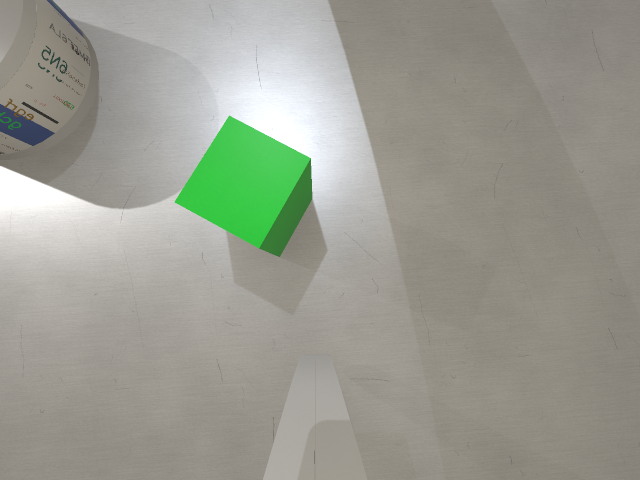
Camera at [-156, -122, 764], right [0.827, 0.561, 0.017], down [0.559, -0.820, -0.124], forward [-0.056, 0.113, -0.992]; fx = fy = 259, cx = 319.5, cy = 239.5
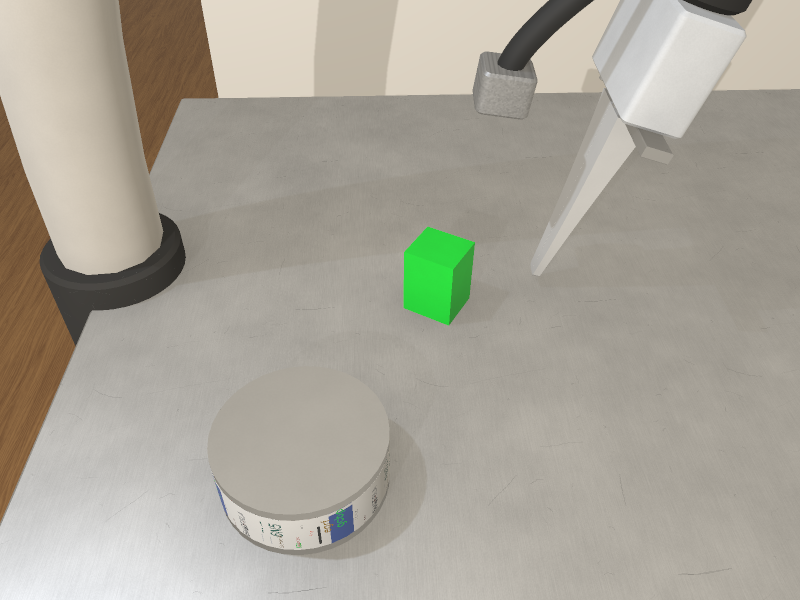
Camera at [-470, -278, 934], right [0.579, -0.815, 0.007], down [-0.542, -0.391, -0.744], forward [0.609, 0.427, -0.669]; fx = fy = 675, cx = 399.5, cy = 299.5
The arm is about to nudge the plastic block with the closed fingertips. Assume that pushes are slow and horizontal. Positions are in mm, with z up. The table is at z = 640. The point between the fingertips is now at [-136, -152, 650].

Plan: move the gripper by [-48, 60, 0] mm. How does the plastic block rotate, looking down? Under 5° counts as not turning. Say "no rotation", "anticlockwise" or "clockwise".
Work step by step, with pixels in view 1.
The push goes from [315, 358] to [301, 183].
In view 1, it goes mostly up.
The center of mass is at [259, 200]. Projected to the push's height, it's at [265, 208].
The push's line passes right of the center of mass.
Pushing up, right of the center of mass, turns it counterclockwise.
Answer: anticlockwise

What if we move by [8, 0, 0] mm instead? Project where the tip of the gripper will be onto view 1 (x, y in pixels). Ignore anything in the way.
[331, 369]

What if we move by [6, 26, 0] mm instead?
[360, 313]
